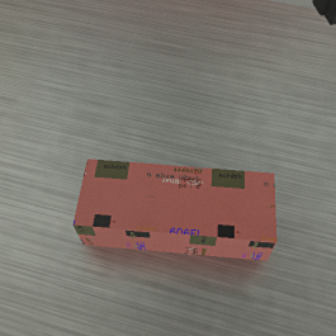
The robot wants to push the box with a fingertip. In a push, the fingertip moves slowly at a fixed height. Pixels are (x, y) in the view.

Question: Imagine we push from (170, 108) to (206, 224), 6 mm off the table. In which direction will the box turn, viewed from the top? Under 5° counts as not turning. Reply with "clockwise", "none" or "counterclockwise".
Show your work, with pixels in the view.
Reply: In the view, it goes mostly down.
The center of mass is at (176, 209). Projected to the push's height, it's at (176, 215).
The push's line passes right of the center of mass.
Pushing down, right of the center of mass, turns it clockwise.
Answer: clockwise
